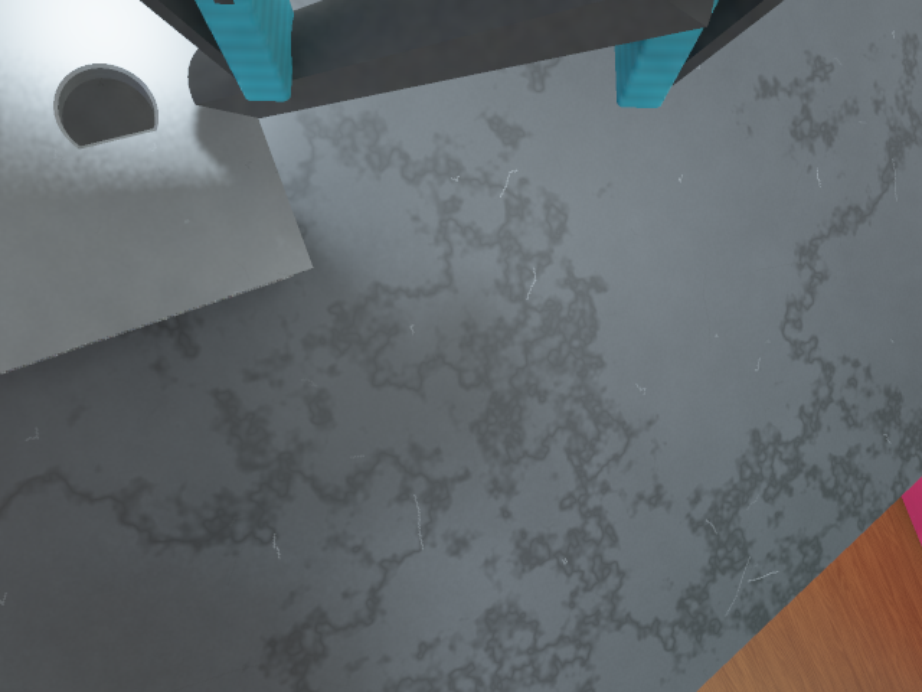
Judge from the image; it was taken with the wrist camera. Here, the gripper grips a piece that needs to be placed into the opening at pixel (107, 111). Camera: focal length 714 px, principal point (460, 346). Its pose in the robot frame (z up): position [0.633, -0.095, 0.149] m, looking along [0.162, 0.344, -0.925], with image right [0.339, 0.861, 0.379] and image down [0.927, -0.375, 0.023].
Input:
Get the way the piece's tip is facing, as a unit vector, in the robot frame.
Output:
[-0.24, -0.37, -0.90]
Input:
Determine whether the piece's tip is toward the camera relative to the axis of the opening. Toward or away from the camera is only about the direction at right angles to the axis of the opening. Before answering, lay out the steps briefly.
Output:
Tip at (229, 86), opening at (107, 111)
Gap along the axis ≈ 7.5 mm
Pushed straight in, it lands at (225, 100)
Its miss has a component of 24.6 px away from the camera
Scale that way ≈ 6.36 px/mm
Offset = 24.6 / 6.36 = 3.9 mm
Answer: no
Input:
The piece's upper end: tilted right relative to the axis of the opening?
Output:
yes
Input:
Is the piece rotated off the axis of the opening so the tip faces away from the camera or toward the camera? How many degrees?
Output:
away, 5°
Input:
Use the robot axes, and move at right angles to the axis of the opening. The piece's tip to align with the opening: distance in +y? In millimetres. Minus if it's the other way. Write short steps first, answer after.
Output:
Move right ≈ -17.3 mm, along [0.37, 0.93, 0.00]
Move away from the camera ≈ -3.9 mm, along [-0.93, 0.37, 0.00]
y: -17.3 × 0.93 + -3.9 × 0.37 = -17.5 mm
Answer: -17.5
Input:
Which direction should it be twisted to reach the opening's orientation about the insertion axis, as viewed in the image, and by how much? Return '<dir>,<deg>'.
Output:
counterclockwise,19
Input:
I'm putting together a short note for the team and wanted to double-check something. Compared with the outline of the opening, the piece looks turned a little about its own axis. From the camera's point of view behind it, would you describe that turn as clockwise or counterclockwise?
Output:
Clockwise
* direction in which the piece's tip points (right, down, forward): [-0.74, -0.10, 0.67]
